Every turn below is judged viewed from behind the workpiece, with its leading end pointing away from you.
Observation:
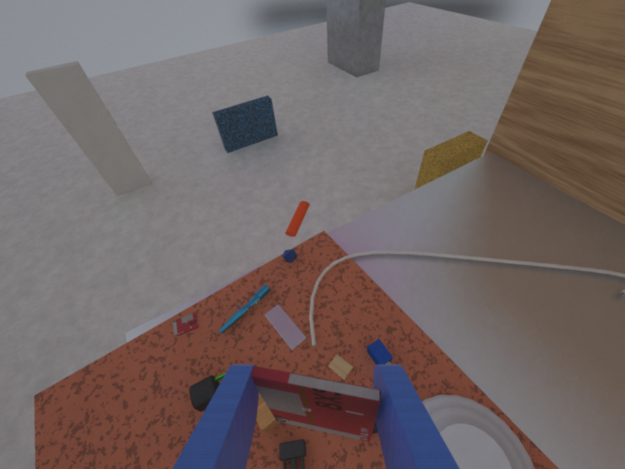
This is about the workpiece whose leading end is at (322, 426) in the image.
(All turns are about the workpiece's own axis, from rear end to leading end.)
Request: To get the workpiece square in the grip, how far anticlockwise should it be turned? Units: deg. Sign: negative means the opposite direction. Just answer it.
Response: 11
